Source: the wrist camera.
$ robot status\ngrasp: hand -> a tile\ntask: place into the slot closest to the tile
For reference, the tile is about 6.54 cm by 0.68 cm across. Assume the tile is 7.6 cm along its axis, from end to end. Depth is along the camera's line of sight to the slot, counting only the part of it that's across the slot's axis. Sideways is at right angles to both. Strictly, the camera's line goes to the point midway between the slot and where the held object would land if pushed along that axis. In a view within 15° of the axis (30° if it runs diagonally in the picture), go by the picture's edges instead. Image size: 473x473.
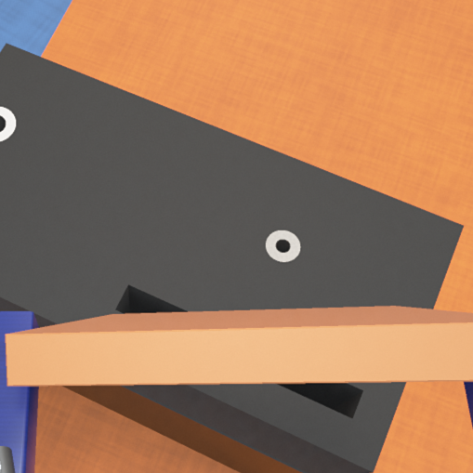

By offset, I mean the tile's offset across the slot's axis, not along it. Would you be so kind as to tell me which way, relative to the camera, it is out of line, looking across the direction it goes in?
Away from the camera

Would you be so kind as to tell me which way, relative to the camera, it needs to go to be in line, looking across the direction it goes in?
Toward the camera

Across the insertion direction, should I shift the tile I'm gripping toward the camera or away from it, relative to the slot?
I should shift it toward the camera.

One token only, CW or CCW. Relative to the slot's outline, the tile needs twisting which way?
CW

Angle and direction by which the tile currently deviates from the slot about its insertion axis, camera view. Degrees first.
26° counterclockwise

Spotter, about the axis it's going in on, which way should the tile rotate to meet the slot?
Clockwise

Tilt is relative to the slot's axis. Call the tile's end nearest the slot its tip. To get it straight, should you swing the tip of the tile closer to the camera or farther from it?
closer

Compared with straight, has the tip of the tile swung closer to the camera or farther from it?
farther

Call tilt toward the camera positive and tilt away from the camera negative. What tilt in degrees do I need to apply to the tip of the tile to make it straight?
+21°
